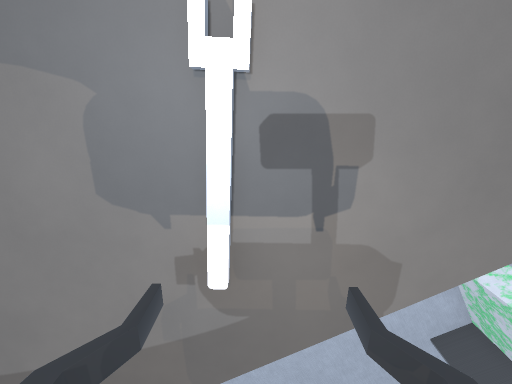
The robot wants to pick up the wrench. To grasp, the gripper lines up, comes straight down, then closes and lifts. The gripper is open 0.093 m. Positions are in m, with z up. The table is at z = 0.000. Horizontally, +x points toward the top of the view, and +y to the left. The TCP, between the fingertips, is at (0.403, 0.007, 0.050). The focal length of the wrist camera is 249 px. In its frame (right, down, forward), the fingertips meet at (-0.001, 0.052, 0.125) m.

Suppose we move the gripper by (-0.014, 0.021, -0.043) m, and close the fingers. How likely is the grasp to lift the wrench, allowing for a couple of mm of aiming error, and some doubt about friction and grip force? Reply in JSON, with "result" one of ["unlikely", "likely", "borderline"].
{"result": "borderline"}
